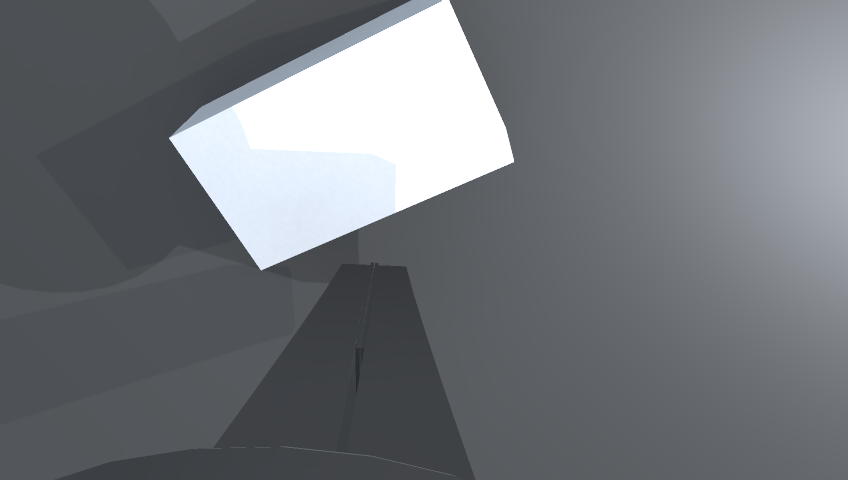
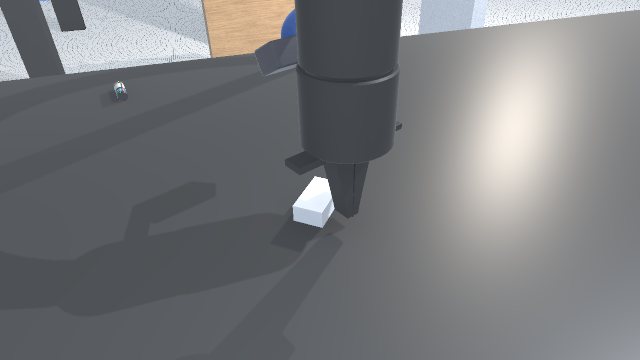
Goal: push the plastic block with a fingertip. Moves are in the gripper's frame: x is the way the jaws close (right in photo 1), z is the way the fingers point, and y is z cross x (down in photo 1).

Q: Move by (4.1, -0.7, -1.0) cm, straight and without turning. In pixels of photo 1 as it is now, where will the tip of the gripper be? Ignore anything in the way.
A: (597, 306)

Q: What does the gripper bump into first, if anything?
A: Nothing
